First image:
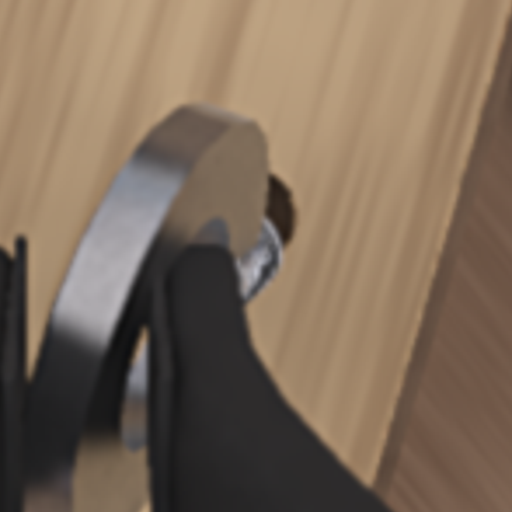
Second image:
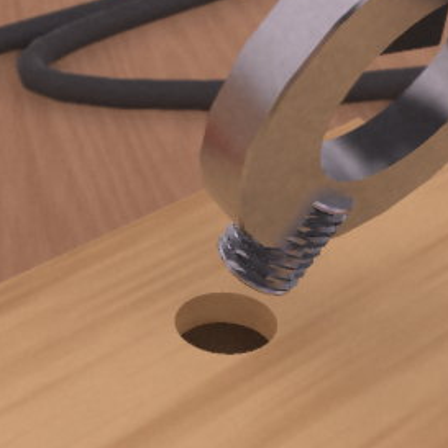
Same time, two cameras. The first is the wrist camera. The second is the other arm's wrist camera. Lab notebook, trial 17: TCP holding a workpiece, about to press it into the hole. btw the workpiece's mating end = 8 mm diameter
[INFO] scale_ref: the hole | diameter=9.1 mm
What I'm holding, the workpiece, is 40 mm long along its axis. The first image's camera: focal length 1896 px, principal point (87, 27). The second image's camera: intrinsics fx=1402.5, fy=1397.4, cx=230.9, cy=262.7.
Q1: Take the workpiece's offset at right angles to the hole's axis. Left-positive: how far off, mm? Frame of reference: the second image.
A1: -2.1 mm
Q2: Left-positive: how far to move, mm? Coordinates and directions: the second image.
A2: 2.1 mm
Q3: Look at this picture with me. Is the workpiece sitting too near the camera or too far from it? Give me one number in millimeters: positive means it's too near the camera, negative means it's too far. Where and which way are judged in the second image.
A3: -2.1 mm
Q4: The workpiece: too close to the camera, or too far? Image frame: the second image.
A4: Too far
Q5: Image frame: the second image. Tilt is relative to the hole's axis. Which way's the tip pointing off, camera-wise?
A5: Toward the camera.
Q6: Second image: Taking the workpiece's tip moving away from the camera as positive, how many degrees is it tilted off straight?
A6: -2°
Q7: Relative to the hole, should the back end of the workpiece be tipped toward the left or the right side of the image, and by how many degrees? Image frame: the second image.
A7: Toward the left side, 27 degrees
